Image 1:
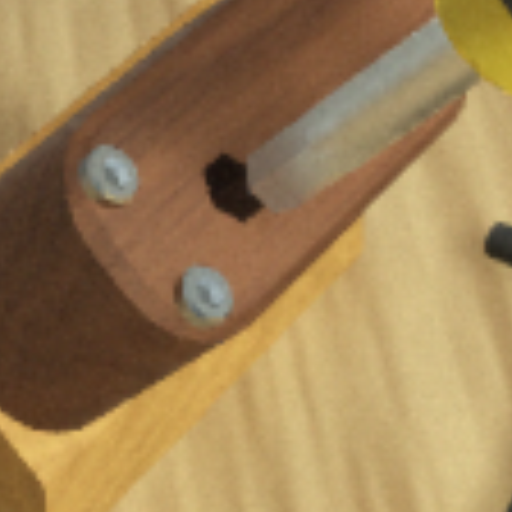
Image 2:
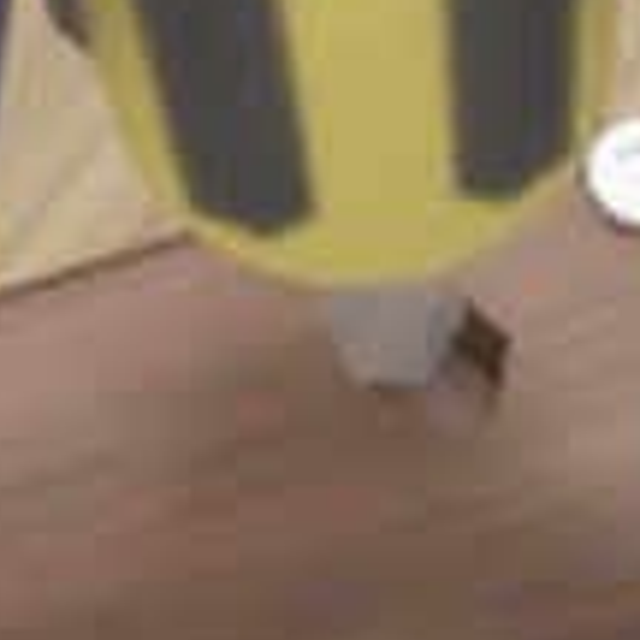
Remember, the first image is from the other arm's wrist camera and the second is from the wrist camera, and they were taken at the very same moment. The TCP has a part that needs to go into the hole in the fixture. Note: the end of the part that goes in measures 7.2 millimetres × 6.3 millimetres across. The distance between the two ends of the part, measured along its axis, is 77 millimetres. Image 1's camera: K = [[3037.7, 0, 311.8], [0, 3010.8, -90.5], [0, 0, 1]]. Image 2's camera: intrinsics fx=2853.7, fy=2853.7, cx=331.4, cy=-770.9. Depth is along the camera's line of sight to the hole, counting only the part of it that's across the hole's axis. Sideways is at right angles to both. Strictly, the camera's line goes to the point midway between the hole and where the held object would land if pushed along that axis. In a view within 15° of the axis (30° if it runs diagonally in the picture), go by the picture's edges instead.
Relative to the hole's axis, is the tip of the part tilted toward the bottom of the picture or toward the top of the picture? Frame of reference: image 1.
down

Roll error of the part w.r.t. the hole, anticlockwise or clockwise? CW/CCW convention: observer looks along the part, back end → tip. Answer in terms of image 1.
clockwise

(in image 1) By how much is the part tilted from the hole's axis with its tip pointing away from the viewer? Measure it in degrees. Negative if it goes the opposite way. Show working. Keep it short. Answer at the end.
Tip at (270, 184)
30 mm back along its center line: (473, 38)
If it were straight, that would be at (472, 51)
The difference has a component of 7.8 px away from the viewer
At about 6.87 px/mm, that's 7.8 / 6.87 = 1.1 mm
Its back end leans asin(1.1 / 30) = 2° that way, so its tip points toward the viewer
=> -2

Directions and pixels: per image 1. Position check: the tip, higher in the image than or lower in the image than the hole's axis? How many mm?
lower, 1.6 mm

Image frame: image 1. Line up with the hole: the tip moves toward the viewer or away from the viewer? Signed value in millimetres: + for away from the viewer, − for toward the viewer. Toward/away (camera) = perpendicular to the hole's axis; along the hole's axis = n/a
-2.1

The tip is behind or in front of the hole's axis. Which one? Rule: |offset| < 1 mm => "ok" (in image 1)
behind
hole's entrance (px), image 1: (233, 187)
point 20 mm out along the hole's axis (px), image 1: (363, 101)
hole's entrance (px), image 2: (440, 361)
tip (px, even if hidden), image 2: (392, 319)
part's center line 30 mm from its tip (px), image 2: (364, 84)
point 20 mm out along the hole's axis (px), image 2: (442, 203)
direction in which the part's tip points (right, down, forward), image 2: [0.06, 0.63, 0.78]
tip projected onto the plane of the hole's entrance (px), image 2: (392, 336)
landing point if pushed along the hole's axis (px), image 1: (255, 193)

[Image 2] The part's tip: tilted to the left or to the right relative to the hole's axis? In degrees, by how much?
right, 2 degrees
